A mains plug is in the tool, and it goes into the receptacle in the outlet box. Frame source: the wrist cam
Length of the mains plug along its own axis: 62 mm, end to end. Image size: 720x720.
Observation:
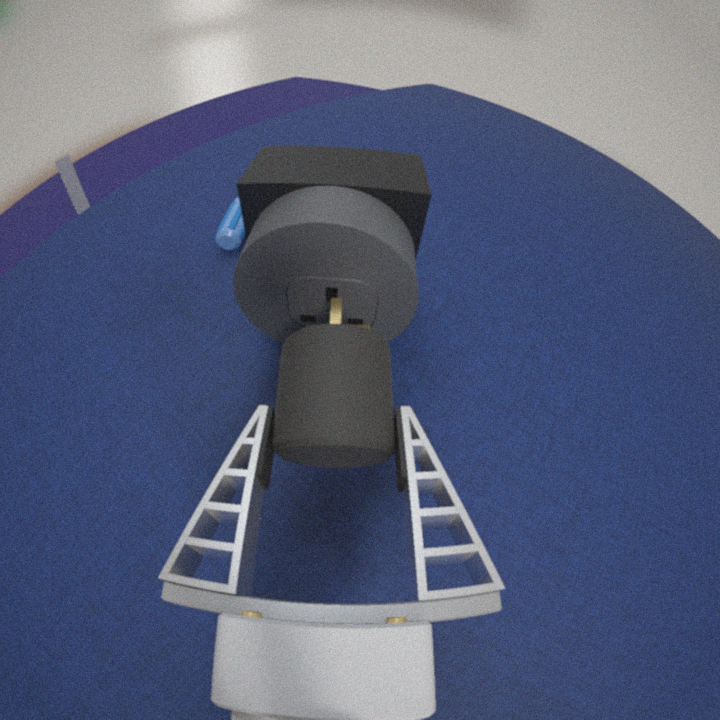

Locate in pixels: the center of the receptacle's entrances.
(331, 306)
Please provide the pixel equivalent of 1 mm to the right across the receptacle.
2.3
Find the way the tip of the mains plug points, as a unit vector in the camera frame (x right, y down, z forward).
[0.00, -0.88, 0.48]
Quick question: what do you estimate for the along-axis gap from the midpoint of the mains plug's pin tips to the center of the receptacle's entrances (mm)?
4.9 mm
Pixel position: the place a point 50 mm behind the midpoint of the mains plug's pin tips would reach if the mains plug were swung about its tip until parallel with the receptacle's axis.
(325, 422)
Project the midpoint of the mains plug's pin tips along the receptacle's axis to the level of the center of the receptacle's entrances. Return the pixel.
(338, 305)
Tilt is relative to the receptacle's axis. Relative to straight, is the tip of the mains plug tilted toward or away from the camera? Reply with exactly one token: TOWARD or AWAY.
TOWARD
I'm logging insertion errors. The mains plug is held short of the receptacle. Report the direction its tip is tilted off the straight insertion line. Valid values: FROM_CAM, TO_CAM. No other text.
TO_CAM
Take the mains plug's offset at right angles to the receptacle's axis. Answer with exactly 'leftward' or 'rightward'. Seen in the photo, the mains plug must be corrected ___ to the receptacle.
leftward
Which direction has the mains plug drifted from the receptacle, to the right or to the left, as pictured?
It has drifted to the right.
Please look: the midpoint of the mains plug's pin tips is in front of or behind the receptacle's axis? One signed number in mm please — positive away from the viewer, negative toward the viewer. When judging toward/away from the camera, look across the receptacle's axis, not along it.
-1.2
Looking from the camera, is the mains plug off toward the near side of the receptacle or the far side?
Near side
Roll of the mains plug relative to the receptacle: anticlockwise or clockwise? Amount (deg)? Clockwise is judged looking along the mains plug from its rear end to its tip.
anticlockwise, 3.3°
